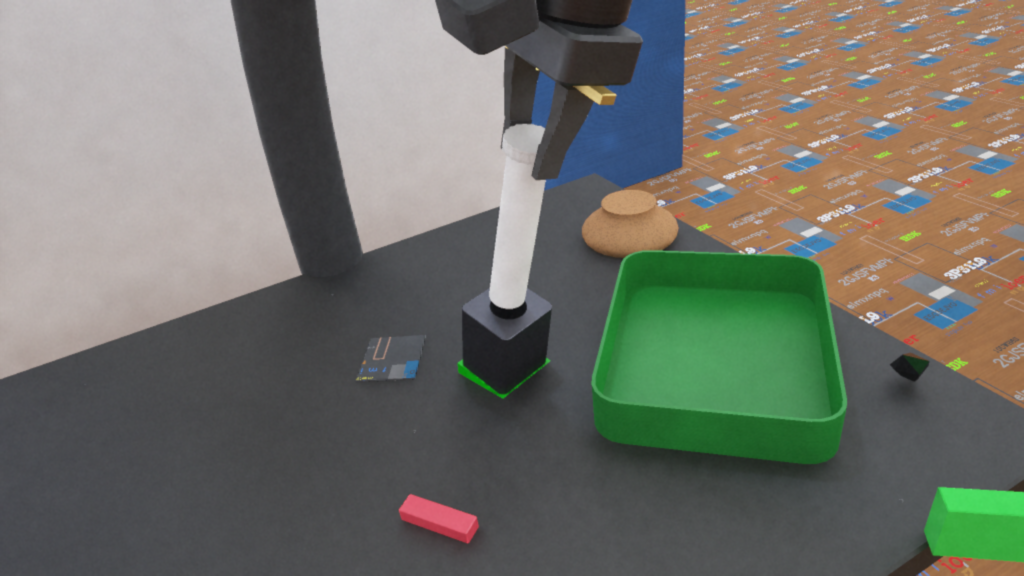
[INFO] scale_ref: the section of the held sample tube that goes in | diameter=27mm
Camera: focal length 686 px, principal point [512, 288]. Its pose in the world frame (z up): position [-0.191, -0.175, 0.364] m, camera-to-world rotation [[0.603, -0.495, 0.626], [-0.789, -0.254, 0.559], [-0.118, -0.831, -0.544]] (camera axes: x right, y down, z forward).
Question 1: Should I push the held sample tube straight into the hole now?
Not yet. Tilt the held sample tube's tail end 4° to the left, pivoting on its tip. Shift the held sample tube 1.4 mm to the right and 0.7 mm toward the viewer. Then guide it straight in.

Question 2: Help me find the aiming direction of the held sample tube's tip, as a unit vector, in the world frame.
[0.00, 0.29, -0.96]

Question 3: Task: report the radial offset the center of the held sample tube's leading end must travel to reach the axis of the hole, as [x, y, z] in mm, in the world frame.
[0.2, -1.5, -0.3]

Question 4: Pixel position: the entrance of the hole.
[508, 306]

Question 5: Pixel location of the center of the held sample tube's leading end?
[507, 296]

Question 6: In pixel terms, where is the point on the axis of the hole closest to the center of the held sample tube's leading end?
[508, 297]

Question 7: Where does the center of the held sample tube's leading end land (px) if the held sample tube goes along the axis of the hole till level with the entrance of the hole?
[506, 305]
